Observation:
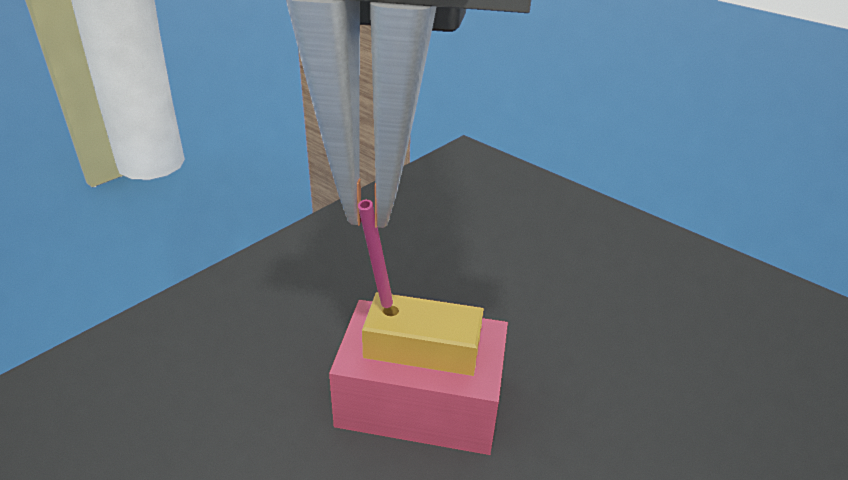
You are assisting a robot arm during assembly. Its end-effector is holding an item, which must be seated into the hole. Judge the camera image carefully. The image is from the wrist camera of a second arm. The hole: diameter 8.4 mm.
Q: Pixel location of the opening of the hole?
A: (390, 309)

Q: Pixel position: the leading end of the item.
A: (386, 302)

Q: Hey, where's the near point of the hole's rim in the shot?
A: (390, 315)

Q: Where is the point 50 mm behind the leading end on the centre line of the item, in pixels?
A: (372, 238)

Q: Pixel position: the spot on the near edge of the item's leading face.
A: (387, 307)

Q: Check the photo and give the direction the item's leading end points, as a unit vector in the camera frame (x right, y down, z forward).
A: [0.09, 0.66, 0.74]

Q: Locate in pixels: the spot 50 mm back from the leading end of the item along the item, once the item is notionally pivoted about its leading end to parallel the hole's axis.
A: (386, 223)

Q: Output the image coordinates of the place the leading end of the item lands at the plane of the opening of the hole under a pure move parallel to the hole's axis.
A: (387, 313)

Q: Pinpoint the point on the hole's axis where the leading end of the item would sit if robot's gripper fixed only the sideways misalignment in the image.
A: (390, 299)

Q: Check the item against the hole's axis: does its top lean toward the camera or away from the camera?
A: toward

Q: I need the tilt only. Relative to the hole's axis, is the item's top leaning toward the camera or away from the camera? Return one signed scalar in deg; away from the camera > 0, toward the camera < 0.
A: -12

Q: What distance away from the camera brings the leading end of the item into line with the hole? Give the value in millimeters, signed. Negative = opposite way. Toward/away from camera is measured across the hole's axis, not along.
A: 2.5

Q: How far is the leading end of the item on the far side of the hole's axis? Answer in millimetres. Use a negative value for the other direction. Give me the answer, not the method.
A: -2.5

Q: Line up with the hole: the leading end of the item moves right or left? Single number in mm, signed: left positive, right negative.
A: -2.1
